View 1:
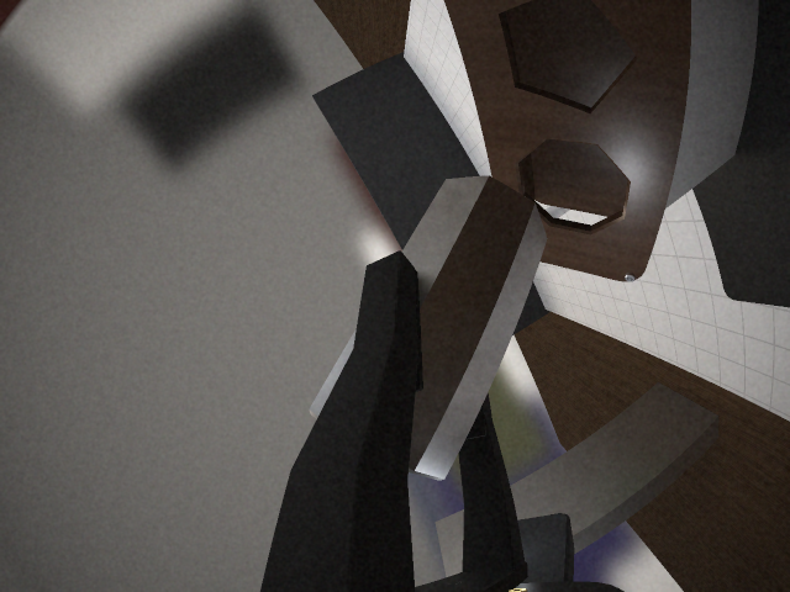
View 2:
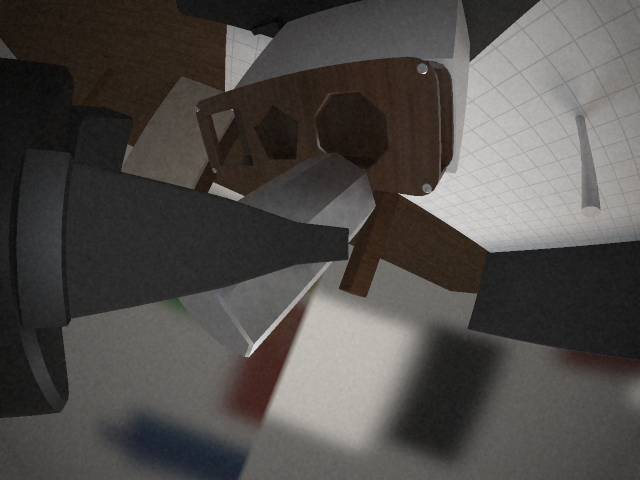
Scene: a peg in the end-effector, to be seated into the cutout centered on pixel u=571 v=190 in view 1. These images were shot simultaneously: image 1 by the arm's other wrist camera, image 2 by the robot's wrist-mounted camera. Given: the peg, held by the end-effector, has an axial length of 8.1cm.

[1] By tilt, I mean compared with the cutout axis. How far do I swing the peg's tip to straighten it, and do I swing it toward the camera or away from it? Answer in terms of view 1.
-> 2°, away from the camera
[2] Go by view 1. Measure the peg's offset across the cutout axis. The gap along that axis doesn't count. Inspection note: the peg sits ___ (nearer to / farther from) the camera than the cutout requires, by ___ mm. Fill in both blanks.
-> Farther from, 8.9 mm
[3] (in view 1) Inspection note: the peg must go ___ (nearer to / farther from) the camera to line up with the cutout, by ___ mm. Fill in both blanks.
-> Nearer to, 8.9 mm
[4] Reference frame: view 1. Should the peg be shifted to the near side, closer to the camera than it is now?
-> Yes
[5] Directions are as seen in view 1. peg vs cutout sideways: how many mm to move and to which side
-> 23.3 mm, right
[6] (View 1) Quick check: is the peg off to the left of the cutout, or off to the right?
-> It's off to the left.
